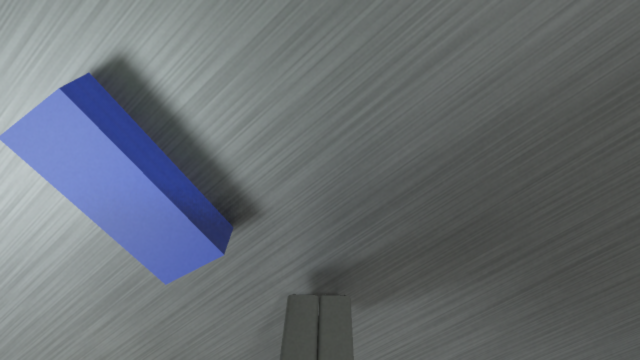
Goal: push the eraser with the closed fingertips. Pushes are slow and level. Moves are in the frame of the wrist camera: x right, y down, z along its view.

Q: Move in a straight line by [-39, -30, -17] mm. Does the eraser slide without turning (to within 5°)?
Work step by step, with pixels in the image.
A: The push goes from [319, 308] to [163, 209].
In the image, it goes mostly left.
The center of mass is at [130, 188].
The push's line passes through the center of mass.
Pushing left, through the center of mass, slides it with almost no turn.
Answer: Yes.
